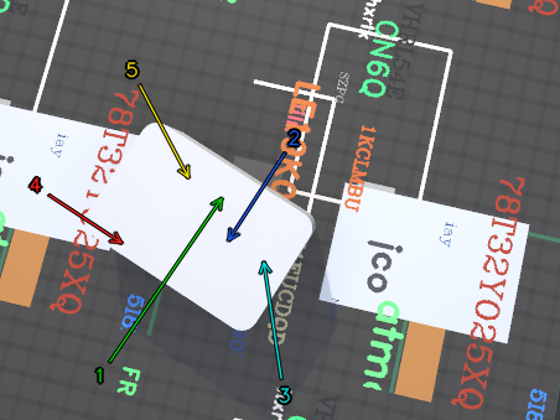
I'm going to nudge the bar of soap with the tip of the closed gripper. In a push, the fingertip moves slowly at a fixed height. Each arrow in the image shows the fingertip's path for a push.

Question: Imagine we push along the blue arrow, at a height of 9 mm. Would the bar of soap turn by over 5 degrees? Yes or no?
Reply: Yes
